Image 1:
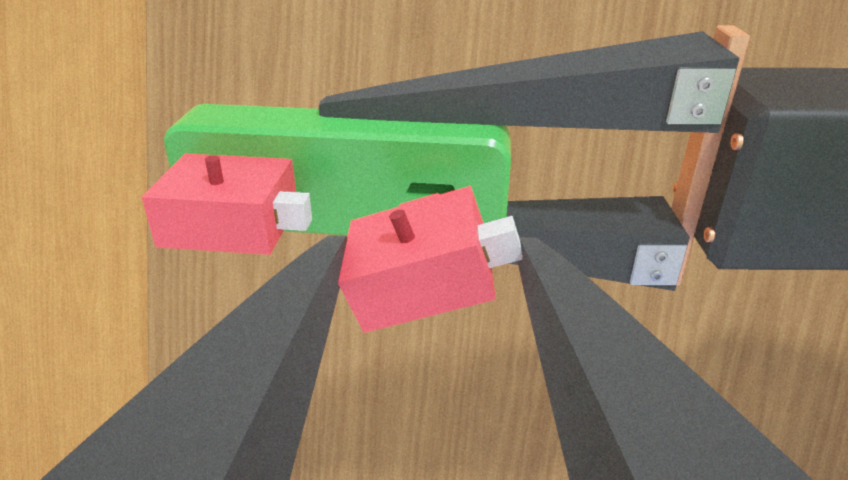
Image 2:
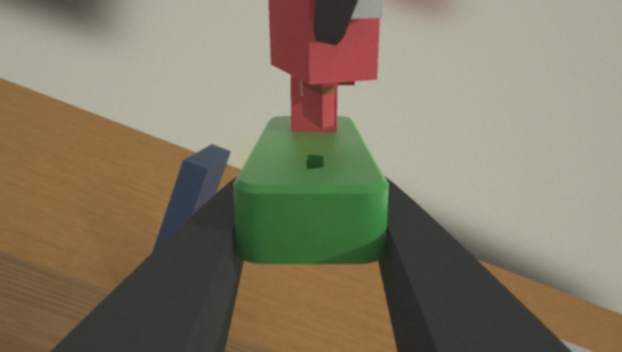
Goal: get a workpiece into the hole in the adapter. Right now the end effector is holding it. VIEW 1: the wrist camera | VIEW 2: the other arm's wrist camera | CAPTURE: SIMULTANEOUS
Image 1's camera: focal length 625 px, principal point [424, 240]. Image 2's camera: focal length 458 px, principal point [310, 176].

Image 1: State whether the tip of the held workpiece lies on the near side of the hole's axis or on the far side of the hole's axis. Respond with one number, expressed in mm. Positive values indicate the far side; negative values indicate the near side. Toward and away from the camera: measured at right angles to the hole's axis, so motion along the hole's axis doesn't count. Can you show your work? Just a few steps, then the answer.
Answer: Image 1: tip at [420, 204], hole at [431, 190]
Image 2: tip at [318, 121], hole at [314, 161]
Let g be the gap along the axis, d the offset away from image 1's camera, and s the offset to the right in image 1
s ≈ -2.4 mm
In image 1 it looks 4.8 mm out along the axis: 0.48 g + 0.87 d + 0.01 s = 4.8
In image 2 it looks 11.1 mm out along the axis: 0.97 g + 0.04 d - 0.24 s = 11.1
Solving: g = 10.9 mm, d = -0.5 mm
Answer: -0.5
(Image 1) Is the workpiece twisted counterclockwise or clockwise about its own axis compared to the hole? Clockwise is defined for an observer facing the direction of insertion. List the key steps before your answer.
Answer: Across its tip, its midline runs from [397, 211] to [444, 197]
Matched to the hole, that would run from [396, 204] to [445, 204]
So it's rolled about 19° counterclockwise
Answer: Counterclockwise
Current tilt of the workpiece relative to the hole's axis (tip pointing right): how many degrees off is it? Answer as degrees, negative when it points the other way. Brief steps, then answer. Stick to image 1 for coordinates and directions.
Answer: Tip at [420, 204]
30 mm back along its center line: [418, 261]
If it were straight, that would be at [407, 260]
The difference has a component of 10.7 px right
At about 3.81 px/mm, that's 10.7 / 3.81 = 2.8 mm
Its rear end leans asin(2.8 / 30) = 5° that way, so its tip points left
Answer: -5
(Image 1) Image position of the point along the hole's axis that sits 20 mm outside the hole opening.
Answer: [424, 223]
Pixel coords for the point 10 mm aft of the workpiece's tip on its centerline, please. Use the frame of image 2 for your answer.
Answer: [318, 84]
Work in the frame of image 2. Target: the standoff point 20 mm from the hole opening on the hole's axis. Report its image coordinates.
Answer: [315, 88]
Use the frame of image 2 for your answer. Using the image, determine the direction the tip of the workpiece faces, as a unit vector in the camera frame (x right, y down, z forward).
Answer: [0.01, 0.93, 0.36]
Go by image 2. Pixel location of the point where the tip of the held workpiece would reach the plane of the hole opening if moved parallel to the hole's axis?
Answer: [318, 159]
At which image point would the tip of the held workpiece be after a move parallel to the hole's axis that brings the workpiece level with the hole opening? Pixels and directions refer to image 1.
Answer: [424, 187]
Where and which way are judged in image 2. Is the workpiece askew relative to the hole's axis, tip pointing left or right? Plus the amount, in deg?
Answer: 0°
